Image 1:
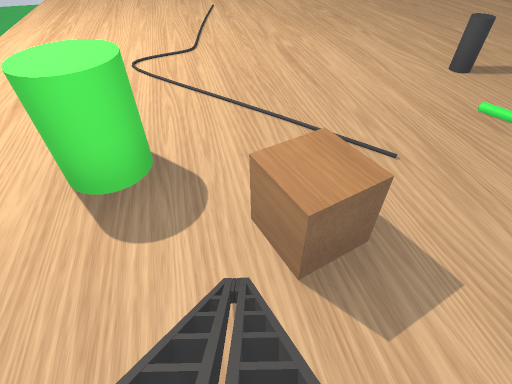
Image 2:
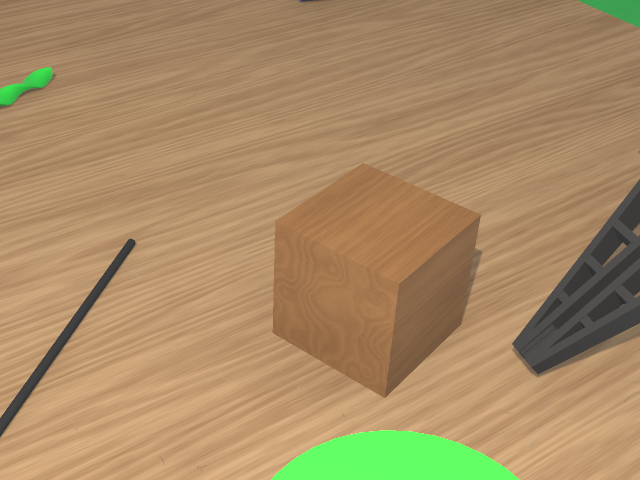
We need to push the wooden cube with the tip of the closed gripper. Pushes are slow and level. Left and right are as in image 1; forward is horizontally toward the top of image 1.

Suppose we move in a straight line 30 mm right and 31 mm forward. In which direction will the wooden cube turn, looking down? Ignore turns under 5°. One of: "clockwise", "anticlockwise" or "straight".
straight

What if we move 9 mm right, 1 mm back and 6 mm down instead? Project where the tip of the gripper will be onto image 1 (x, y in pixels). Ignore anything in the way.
(254, 292)

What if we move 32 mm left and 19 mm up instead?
(165, 262)
